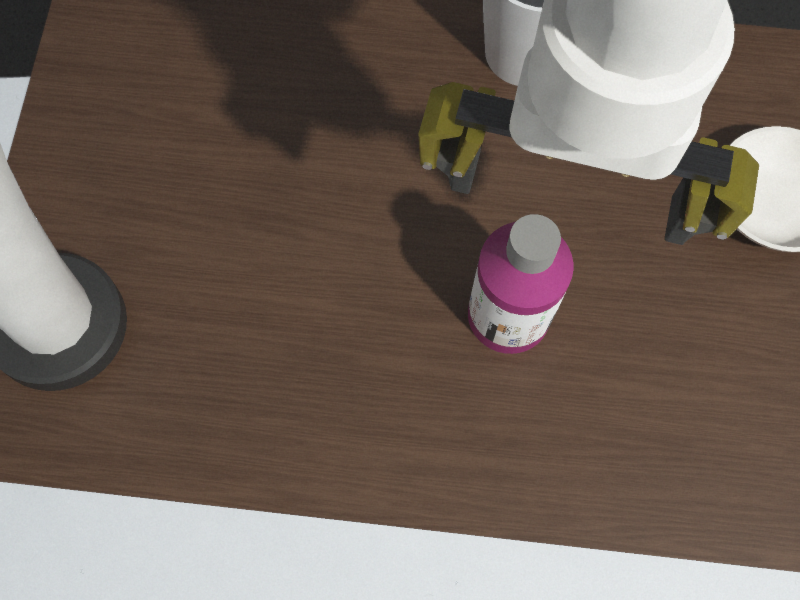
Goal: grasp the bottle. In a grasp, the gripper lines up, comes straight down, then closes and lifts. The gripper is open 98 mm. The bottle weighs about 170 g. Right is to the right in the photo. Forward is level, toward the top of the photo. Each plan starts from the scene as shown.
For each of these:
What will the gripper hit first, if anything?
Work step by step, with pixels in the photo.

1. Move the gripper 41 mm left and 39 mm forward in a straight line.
Path of the gripper's tip: [570, 194] to [486, 125]
Height above the table: 181 mm to 181 mm
Nothing is in the way.
Answer: Nothing

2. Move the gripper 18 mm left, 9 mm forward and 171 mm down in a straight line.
Path of the gripper's tip: [570, 194] to [498, 297]
Height above the table: 181 mm to 10 mm
After 109 mm, the body of the gripper hits the bottle at [525, 216].
Answer: The bottle

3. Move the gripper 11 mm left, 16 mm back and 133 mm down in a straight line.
Path of the gripper's tip: [570, 194] to [517, 313]
Height above the table: 181 mm to 48 mm
After 110 mm, the body of the gripper hits the bottle at [556, 252].
Answer: The bottle
